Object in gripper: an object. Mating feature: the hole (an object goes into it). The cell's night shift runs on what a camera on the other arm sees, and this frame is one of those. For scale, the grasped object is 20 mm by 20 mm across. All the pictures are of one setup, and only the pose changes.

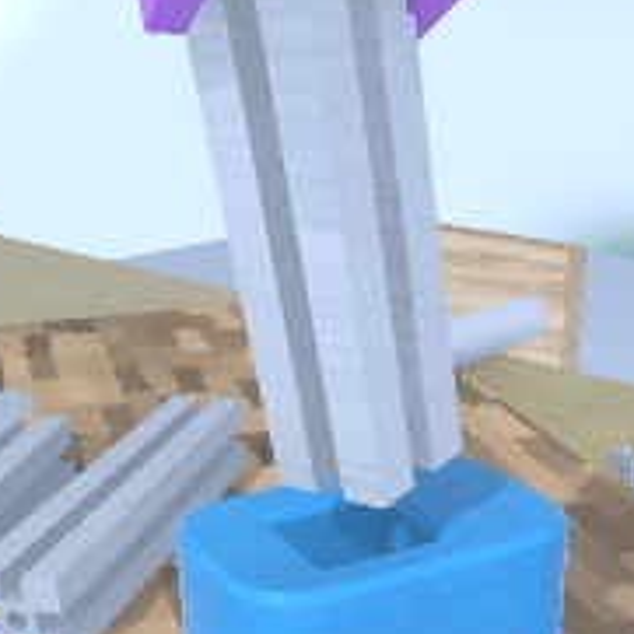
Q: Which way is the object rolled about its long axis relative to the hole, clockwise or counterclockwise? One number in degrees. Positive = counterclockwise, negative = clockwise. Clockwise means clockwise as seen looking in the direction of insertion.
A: 22.7

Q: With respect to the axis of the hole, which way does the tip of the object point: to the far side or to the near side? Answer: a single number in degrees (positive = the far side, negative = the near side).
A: 4.5

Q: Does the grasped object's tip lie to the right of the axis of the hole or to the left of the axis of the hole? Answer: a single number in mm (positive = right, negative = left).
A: 2.9

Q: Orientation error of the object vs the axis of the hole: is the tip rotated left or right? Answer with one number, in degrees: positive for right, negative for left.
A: 7.4

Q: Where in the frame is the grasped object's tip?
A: [371, 467]

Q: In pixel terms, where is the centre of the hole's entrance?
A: [354, 524]

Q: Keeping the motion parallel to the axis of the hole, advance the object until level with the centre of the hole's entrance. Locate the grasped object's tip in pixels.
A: [372, 526]

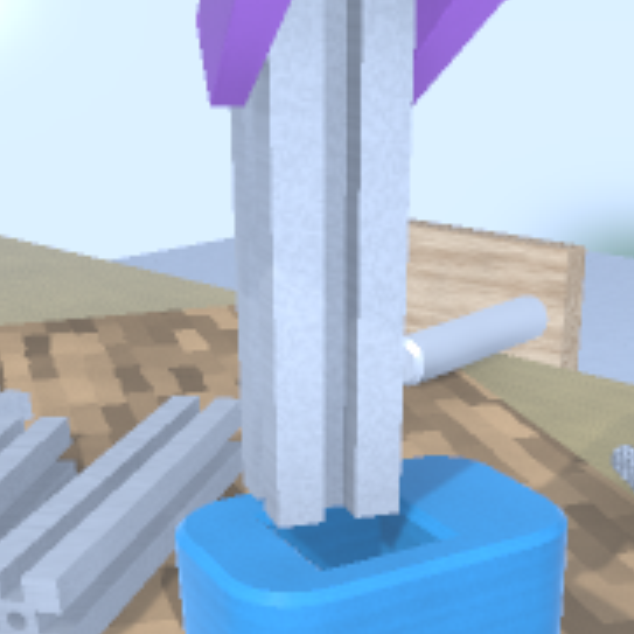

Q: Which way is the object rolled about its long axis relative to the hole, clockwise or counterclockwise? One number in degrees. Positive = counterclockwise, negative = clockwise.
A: -8.3

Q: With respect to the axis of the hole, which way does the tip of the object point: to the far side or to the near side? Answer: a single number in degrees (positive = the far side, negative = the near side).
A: -1.1

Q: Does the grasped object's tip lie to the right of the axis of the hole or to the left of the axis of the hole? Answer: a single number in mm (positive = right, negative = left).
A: -5.4

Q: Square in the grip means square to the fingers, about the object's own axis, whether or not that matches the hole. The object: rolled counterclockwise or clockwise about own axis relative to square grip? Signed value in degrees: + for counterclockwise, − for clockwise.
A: 0.0

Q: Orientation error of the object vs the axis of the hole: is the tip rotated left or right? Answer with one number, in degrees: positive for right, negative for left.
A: -2.1

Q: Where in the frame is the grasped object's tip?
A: [319, 497]

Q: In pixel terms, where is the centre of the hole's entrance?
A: [354, 524]

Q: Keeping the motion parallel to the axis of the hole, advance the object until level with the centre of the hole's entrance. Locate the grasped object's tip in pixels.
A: [319, 501]

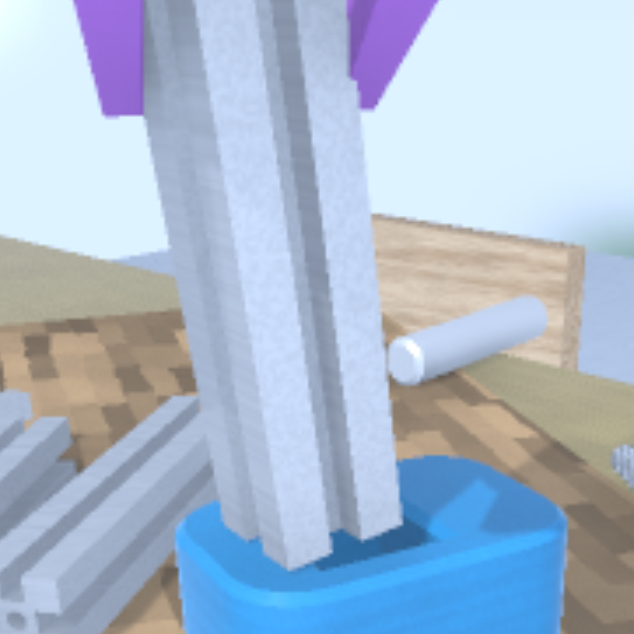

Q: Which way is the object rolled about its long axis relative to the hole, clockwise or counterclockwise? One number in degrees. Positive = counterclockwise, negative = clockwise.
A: 4.5

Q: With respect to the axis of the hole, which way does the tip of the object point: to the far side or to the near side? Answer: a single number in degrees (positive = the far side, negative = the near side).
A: 2.9

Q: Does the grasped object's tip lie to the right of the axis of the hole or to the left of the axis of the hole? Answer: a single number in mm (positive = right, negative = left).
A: -6.5

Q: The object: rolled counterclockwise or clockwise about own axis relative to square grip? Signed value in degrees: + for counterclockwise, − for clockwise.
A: 21.1

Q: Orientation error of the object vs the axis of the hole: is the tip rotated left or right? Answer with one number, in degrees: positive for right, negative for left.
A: 5.2

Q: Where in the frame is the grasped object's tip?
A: [311, 524]

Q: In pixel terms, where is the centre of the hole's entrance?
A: [354, 524]

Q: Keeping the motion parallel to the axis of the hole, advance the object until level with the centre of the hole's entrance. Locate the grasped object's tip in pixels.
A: [312, 534]

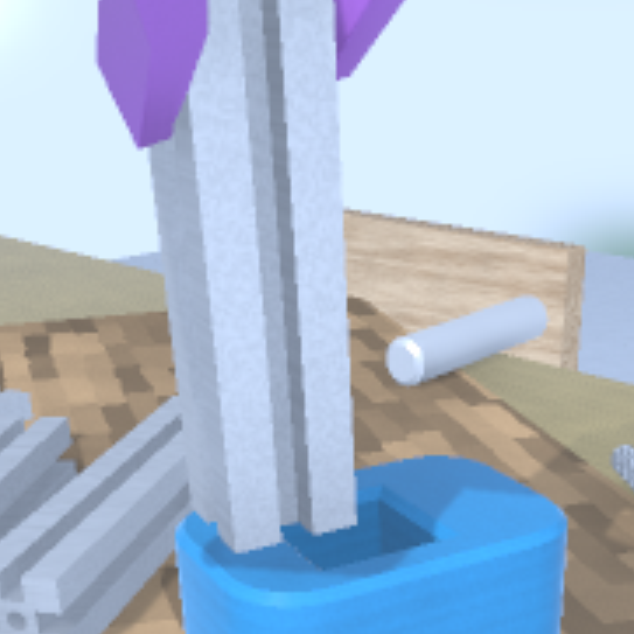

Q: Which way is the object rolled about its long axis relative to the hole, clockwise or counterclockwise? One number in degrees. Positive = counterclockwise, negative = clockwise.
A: -2.7

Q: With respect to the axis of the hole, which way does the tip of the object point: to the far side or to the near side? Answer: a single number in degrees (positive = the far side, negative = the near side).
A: 0.4

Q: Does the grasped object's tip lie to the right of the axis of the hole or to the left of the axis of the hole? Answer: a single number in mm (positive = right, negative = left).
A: -12.7

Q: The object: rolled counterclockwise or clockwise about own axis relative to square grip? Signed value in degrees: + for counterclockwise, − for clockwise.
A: -2.6

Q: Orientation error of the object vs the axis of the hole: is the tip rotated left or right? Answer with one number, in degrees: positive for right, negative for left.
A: 1.0

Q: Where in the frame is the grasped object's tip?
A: [272, 515]

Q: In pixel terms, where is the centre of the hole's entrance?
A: [354, 524]

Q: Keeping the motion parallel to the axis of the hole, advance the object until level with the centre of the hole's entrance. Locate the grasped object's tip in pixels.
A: [272, 517]

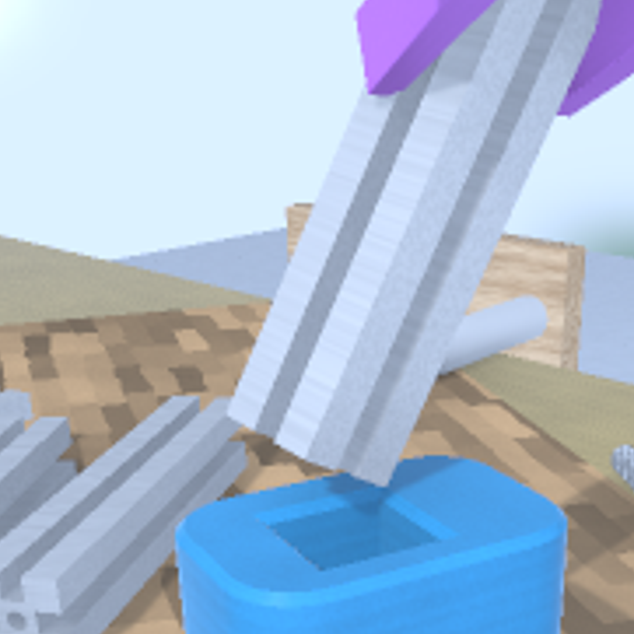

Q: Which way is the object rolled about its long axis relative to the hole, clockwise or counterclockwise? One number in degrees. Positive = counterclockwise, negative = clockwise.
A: 14.2

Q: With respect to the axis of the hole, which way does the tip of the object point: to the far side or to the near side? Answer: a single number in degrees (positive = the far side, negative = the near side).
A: -15.3

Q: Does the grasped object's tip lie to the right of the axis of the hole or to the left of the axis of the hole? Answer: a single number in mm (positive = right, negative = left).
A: -7.1

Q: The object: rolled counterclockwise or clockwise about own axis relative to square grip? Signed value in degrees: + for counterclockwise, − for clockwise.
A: 14.3

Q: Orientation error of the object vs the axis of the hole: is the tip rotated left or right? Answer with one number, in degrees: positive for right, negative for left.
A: -26.1

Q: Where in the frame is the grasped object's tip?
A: [306, 451]

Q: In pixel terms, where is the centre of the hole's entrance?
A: [354, 524]

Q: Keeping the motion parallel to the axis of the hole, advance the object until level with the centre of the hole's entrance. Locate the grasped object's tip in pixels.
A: [308, 496]

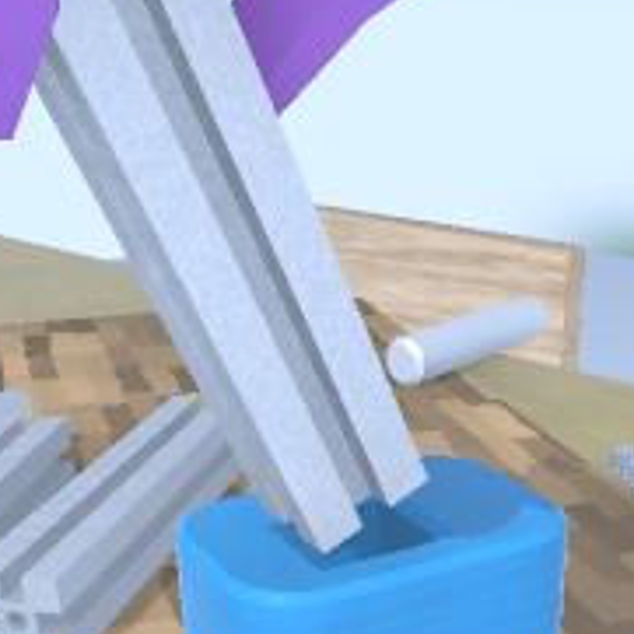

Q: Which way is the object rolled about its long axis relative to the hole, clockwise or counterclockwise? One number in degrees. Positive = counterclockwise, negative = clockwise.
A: 1.0

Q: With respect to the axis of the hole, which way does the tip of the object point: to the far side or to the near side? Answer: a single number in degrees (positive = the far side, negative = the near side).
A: 12.2

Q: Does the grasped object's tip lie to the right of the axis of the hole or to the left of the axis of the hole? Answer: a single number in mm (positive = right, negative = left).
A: -1.4

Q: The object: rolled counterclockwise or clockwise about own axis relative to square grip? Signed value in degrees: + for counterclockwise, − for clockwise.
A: 0.1

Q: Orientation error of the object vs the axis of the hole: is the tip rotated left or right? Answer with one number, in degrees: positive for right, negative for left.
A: 20.2

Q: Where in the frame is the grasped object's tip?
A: [344, 494]

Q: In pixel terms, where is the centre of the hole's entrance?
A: [354, 524]

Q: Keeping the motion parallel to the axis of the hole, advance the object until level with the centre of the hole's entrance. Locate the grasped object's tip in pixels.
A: [344, 520]
